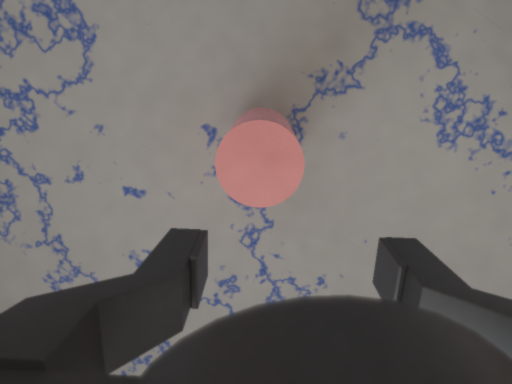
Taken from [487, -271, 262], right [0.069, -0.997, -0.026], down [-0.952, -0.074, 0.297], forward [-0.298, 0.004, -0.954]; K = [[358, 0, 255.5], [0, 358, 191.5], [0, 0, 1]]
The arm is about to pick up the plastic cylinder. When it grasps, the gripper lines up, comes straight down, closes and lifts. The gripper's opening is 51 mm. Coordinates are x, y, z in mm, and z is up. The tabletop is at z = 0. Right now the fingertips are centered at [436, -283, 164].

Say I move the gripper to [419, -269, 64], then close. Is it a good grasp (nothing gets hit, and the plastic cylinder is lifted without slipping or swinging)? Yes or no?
No

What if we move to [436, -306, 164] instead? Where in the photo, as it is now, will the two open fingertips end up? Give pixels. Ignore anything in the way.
[281, 258] and [449, 265]

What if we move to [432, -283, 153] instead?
[212, 249] and [364, 256]

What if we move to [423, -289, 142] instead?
[231, 258] and [367, 264]

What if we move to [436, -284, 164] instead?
[208, 252] and [375, 260]

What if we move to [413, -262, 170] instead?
[135, 325] and [300, 332]

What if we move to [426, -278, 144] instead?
[201, 252] and [340, 258]
